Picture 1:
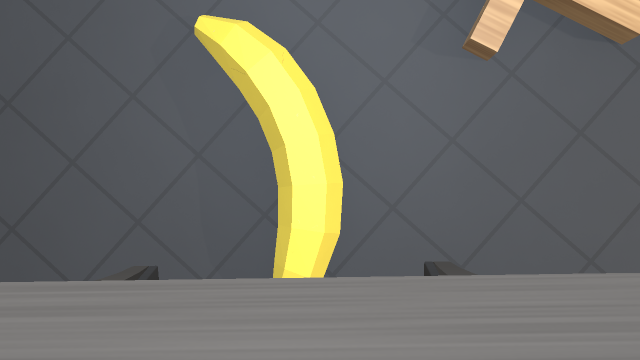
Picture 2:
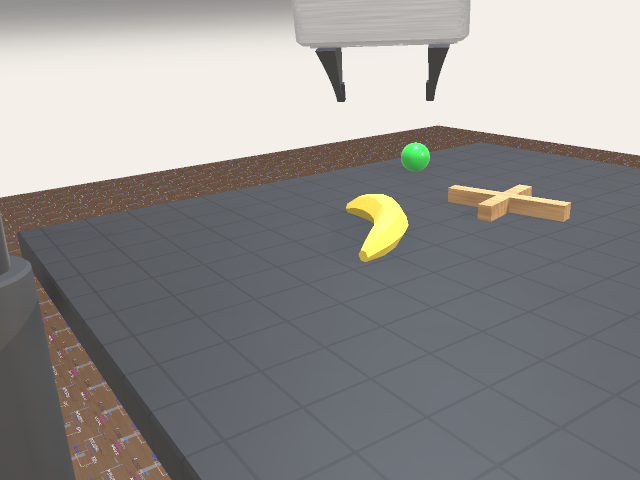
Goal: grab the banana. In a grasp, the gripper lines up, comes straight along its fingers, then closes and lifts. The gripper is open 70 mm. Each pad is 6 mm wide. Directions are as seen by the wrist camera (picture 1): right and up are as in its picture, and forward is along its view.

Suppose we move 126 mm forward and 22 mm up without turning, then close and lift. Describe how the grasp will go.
It's held firmly, and lifts cleanly.

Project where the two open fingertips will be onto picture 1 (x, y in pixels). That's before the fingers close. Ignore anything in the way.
(237, 187) and (374, 185)

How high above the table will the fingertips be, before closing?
11 mm

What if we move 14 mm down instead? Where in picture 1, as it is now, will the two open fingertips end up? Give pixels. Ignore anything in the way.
(159, 330) and (423, 326)

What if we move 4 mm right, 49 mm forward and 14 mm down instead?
(213, 289) and (407, 286)

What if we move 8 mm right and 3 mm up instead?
(189, 264) and (454, 260)
